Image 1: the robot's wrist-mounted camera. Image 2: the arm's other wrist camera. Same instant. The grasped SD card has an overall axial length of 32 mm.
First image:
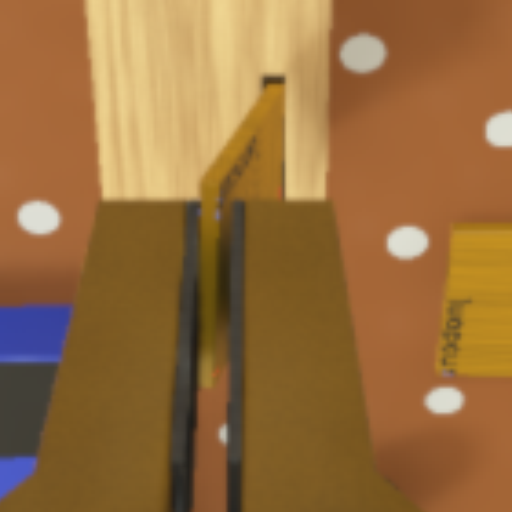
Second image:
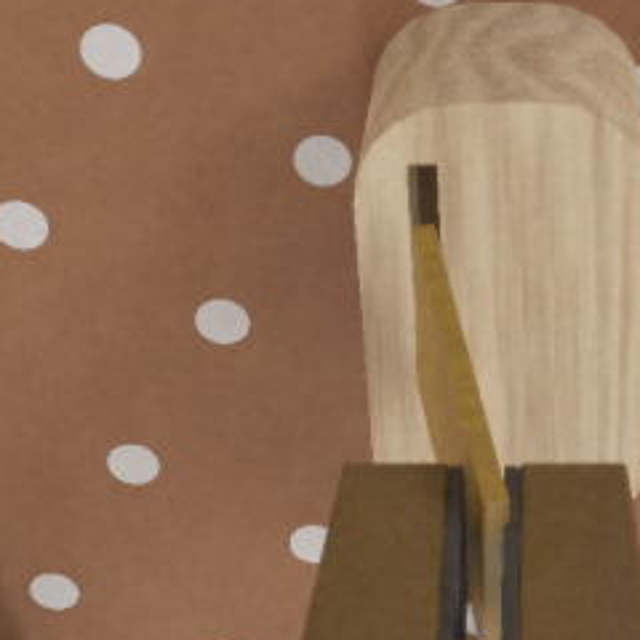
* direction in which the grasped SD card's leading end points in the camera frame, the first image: [0.23, -0.28, 0.93]
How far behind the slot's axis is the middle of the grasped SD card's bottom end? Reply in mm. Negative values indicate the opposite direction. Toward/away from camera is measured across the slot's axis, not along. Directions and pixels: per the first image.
-1.0
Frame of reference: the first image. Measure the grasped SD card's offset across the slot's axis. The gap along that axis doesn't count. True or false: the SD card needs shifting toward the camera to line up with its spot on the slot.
False
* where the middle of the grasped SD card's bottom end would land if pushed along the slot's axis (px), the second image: [427, 279]
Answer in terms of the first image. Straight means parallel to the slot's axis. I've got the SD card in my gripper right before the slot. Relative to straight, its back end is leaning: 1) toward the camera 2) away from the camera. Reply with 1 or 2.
1
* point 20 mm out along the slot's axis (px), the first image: [275, 258]
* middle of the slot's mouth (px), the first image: [273, 154]
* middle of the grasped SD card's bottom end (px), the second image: [424, 307]
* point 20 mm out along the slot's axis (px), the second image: [415, 390]
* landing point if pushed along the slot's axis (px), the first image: [273, 148]
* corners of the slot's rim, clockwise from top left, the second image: [405, 163], [437, 163], [446, 370], [417, 370]
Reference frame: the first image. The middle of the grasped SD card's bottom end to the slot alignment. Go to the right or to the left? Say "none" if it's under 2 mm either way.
none
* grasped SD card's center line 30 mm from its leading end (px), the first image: [212, 279]
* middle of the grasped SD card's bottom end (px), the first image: [274, 173]
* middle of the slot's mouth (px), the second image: [426, 271]
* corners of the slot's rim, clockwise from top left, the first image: [261, 75], [285, 75], [285, 228], [262, 228]
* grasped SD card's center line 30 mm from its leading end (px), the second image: [489, 561]
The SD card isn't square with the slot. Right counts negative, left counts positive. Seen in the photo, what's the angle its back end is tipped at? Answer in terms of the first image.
13°
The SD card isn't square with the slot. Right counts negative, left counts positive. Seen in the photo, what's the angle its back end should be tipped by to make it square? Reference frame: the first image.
-13°
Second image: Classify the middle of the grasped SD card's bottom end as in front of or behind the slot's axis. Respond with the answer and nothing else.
behind
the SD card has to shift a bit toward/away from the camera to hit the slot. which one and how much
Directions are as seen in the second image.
toward, 1.0 mm
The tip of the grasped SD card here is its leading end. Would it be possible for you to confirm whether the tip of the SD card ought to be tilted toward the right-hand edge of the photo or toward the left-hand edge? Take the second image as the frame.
It ought to be tilted toward the right-hand edge.
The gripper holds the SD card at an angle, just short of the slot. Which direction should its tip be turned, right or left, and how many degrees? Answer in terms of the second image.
Right, 15 degrees
